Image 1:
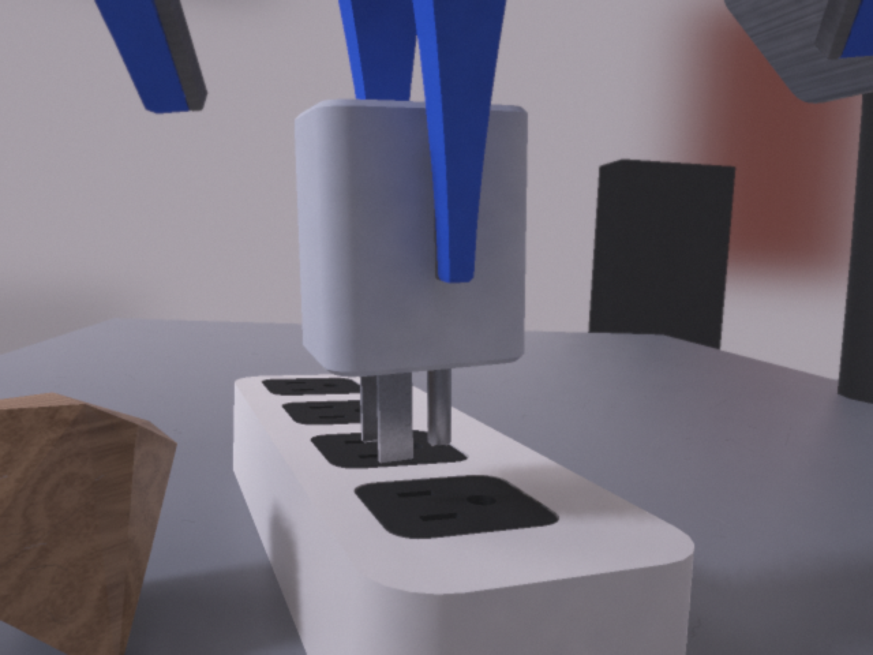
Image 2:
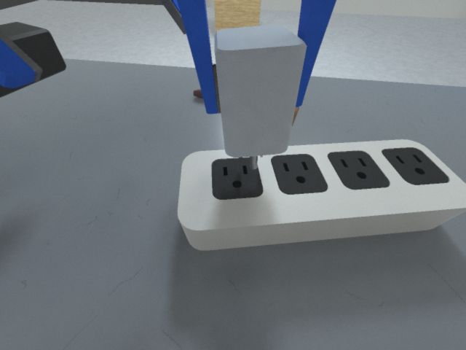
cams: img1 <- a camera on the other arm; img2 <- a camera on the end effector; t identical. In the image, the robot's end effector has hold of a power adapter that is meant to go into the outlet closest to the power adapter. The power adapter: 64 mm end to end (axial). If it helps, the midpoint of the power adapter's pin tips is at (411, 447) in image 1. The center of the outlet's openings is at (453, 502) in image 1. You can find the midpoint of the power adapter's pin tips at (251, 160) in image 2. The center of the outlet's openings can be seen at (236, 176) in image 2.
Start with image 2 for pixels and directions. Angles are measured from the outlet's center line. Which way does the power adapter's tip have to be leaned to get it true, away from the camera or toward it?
Away
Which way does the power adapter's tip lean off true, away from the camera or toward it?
Toward
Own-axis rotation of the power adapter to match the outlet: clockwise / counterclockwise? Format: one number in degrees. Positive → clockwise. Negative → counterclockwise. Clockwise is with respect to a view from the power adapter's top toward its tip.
-1.5
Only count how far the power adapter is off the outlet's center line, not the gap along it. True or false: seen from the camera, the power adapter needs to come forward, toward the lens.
True
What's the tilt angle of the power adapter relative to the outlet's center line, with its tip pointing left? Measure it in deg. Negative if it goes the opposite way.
-3.9
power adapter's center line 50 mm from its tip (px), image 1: (408, 188)
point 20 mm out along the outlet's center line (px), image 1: (458, 397)
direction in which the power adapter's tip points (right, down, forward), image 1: [0.01, 0.98, 0.18]
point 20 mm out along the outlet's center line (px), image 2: (236, 153)
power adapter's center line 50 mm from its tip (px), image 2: (253, 73)
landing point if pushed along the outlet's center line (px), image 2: (250, 169)
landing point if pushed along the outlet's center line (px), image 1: (409, 487)
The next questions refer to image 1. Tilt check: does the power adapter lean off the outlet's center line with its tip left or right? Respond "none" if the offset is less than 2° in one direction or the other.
right
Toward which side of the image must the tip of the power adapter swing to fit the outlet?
Left
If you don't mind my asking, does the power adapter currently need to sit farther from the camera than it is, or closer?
closer
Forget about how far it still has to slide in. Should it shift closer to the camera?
Yes
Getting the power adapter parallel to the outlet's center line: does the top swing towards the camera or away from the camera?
away
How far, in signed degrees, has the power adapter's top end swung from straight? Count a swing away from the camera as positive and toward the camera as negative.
-4.6°
